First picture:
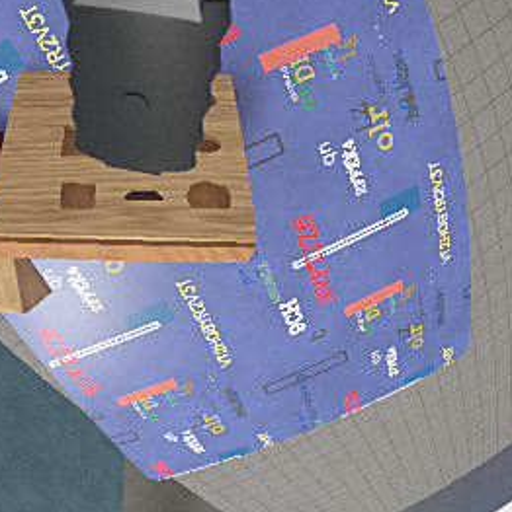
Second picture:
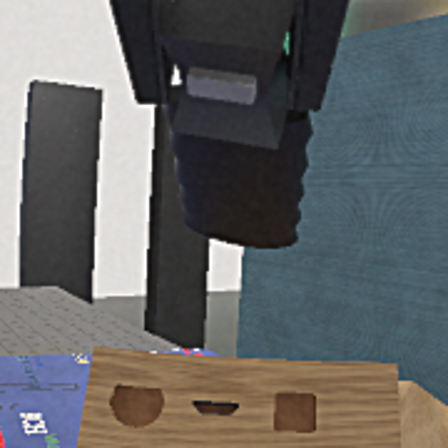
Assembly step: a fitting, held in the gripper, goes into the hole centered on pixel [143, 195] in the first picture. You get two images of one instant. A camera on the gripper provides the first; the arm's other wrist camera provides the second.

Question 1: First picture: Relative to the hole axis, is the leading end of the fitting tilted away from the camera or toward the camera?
Toward

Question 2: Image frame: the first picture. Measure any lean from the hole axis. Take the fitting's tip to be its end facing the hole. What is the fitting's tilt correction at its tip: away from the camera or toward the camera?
The tip needs 2° away from the camera.

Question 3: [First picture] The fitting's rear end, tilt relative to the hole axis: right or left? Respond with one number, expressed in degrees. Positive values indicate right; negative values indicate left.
2

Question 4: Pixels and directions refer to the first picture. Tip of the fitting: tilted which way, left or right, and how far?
2° to the left

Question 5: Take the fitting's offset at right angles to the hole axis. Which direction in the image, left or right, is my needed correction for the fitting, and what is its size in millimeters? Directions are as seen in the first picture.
Right, 4 mm

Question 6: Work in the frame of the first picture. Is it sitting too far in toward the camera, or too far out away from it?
Too far in toward the camera

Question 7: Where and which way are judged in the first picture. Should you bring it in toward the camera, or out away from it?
Out away from it

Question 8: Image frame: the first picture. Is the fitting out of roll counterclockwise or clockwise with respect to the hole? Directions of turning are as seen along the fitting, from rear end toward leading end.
Clockwise

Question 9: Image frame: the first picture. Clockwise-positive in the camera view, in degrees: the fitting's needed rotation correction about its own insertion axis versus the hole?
-11°
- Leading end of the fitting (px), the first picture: x=133, y=166
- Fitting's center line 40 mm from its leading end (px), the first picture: x=143, y=36
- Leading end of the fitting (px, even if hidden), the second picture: x=239, y=238
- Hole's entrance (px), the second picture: x=215, y=408
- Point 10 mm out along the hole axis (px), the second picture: x=215, y=400
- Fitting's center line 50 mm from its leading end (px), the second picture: x=236, y=106
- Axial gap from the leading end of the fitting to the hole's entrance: 61 mm
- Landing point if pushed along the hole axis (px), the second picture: x=236, y=329
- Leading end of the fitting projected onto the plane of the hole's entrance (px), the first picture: x=130, y=262

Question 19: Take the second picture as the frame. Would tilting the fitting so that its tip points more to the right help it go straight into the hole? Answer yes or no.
no
